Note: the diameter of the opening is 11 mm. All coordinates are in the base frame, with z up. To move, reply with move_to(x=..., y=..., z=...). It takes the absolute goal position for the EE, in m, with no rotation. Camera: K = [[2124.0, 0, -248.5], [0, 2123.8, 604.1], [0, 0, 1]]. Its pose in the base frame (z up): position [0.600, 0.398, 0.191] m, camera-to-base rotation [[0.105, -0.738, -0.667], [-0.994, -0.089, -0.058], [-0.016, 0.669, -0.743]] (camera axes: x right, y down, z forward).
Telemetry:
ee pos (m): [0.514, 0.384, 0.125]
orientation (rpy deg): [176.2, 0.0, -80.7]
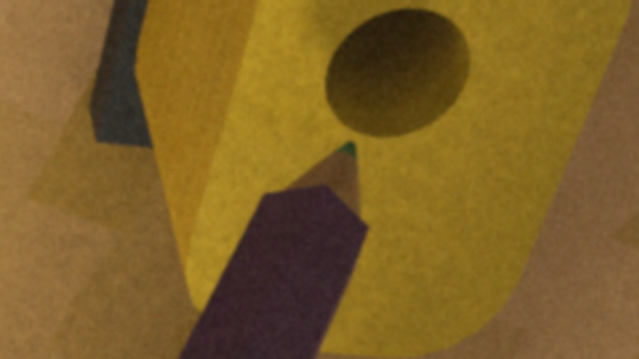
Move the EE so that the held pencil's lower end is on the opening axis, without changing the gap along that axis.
move_to(x=0.519, y=0.382, z=0.125)
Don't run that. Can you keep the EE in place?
move_to(x=0.514, y=0.384, z=0.125)
